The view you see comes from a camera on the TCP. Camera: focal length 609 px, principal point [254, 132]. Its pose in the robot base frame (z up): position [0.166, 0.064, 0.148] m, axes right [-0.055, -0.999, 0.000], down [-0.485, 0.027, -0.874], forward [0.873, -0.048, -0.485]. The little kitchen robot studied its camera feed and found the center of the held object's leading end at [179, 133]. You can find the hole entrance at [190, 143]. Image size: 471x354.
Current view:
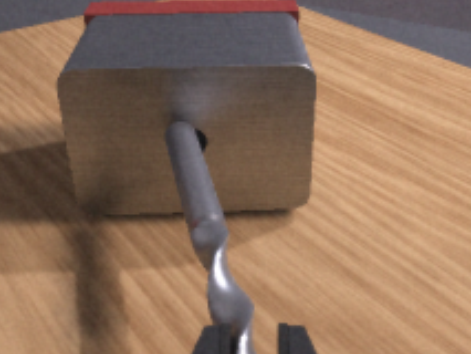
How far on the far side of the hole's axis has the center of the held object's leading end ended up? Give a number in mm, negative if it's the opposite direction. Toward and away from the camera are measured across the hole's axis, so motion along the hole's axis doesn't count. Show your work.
Leading end at [179, 133], hole at [190, 143]
Gap along the axis ≈ 3.1 mm
Pushed straight in, it lands at [179, 129]
Its miss has a component of 12.5 px closer to the camera
Scale that way ≈ 2.38 px/mm
Offset = 12.5 / 2.38 = 5.3 mm
Final answer: -5.3
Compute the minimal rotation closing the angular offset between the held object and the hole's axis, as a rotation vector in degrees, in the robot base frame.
[0, 2, -12]
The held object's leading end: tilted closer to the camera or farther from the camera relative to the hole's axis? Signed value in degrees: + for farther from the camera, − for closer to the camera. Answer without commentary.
-1
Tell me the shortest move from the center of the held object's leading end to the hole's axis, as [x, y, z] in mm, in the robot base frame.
[0.0, -3.6, -5.8]
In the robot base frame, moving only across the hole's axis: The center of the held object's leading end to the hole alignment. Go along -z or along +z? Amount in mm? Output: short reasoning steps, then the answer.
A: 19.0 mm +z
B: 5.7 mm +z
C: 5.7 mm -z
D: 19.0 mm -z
Move right ≈ 4.4 mm, along [0.00, -0.99, -0.13]
Move farther from the camera ≈ 5.2 mm, along [0.00, 0.13, -0.99]
z: 4.4 × -0.13 + 5.2 × -0.99 = -5.7 mm
Final answer: C
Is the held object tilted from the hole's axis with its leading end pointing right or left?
Left
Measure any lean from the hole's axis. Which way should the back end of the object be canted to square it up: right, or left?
It should be canted left.
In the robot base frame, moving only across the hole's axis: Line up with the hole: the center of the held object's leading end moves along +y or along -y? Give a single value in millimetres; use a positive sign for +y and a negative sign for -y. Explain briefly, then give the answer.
Move right ≈ 4.4 mm, along [0.00, -0.99, -0.13]
Move farther from the camera ≈ 5.2 mm, along [0.00, 0.13, -0.99]
y: 4.4 × -0.99 + 5.2 × 0.13 = -3.7 mm
Final answer: -3.7
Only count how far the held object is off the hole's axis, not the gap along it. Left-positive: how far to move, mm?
-4.4 mm
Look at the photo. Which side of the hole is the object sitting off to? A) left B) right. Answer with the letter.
A
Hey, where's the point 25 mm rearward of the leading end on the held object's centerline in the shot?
[191, 172]
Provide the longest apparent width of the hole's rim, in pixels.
32
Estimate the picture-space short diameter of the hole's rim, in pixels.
27
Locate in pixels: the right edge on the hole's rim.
[206, 144]
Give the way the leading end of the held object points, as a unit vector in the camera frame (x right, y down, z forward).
[-0.25, -0.51, 0.82]
